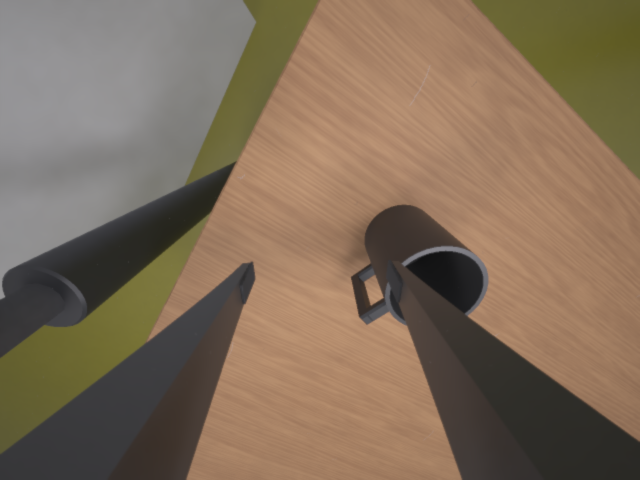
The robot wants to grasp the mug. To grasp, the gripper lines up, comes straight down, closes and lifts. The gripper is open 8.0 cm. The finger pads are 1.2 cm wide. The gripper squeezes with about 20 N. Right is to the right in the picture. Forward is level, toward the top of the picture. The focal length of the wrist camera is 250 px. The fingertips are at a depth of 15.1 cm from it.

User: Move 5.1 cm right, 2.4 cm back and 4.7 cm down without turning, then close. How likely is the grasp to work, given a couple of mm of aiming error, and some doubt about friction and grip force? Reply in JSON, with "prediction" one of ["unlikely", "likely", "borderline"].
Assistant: {"prediction": "likely"}

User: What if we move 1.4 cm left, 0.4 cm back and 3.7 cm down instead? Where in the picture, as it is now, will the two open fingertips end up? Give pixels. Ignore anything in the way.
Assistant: (248, 248) and (355, 247)

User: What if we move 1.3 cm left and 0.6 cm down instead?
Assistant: (236, 264) and (364, 263)

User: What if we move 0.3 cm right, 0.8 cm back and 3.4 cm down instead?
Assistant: (269, 255) and (377, 253)

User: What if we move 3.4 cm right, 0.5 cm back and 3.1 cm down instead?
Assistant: (312, 252) and (422, 251)
